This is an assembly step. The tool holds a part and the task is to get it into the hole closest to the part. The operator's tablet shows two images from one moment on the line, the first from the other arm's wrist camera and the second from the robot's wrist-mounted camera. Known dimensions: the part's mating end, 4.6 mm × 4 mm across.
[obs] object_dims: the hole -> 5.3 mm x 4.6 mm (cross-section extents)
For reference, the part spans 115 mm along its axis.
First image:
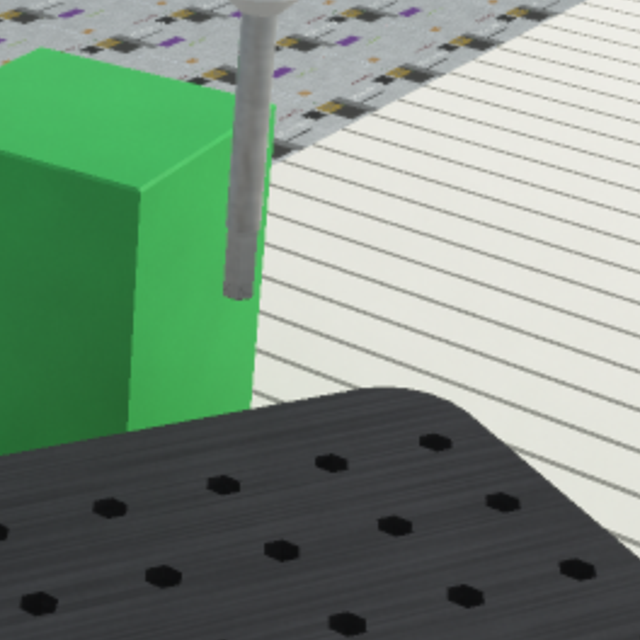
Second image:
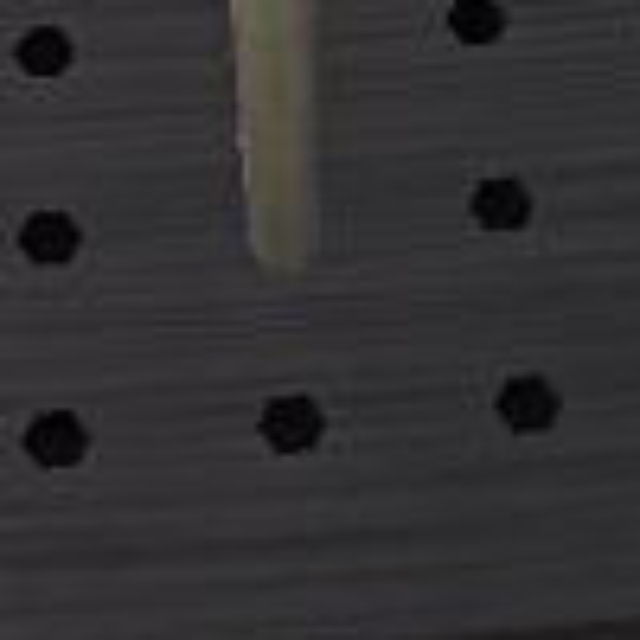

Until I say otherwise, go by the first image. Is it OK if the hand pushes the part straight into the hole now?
Yes. It's lined up and straight, so push it straight in.
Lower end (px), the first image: [237, 294]
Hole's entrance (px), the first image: [223, 485]
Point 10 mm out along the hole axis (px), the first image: [228, 422]
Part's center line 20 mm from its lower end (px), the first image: [248, 155]
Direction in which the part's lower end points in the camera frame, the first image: [-0.03, 0.92, 0.38]
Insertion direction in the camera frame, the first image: [-0.03, 0.92, 0.39]
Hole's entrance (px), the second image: [292, 424]
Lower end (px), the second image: [285, 246]
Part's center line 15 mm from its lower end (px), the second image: [279, 131]
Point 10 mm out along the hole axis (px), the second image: [290, 368]
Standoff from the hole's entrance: 29.5 mm
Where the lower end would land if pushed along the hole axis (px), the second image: [292, 426]
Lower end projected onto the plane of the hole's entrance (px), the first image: [222, 484]
